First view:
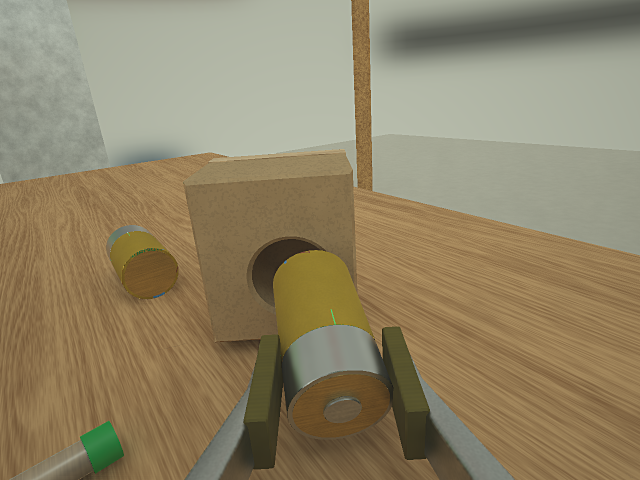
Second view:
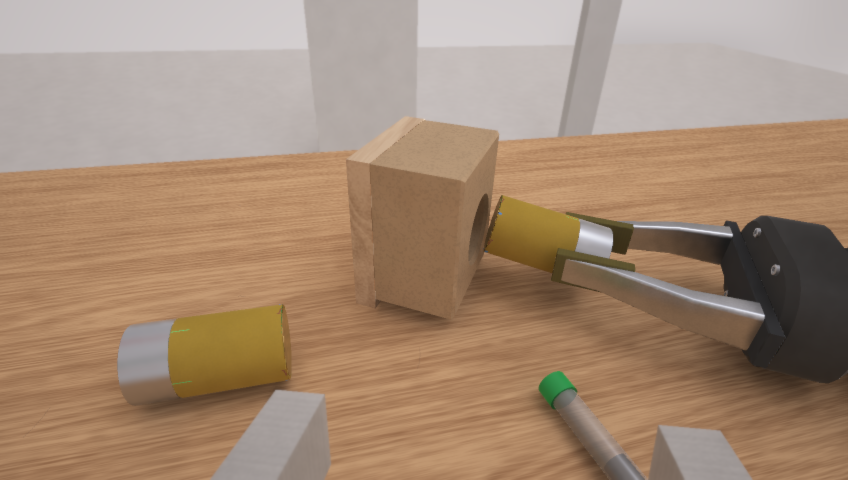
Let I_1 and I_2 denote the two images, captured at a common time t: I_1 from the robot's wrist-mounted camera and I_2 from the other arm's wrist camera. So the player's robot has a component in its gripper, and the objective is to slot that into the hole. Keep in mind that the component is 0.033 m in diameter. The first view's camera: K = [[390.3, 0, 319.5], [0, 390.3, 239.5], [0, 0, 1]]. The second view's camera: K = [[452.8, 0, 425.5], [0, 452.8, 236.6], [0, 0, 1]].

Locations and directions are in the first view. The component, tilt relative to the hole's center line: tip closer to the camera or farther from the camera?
Closer
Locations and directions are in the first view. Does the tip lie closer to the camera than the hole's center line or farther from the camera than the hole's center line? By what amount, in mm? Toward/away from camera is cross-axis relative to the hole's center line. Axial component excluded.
Closer, 2 mm
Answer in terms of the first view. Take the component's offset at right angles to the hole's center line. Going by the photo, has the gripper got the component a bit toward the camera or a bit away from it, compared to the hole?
A bit toward the camera, 2 mm.
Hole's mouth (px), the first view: [292, 278]
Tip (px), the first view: [311, 281]
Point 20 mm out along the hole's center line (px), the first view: [289, 301]
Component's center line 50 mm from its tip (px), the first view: [334, 377]
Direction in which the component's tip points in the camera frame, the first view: [-0.17, -0.53, 0.83]
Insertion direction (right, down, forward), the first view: [-0.01, -0.36, 0.93]
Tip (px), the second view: [492, 223]
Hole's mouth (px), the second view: [478, 229]
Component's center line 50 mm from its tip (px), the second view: [579, 250]
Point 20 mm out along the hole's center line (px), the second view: [515, 237]
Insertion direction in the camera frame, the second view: [-0.94, -0.21, 0.28]
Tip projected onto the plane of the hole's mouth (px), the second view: [483, 221]
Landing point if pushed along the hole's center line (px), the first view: [311, 276]
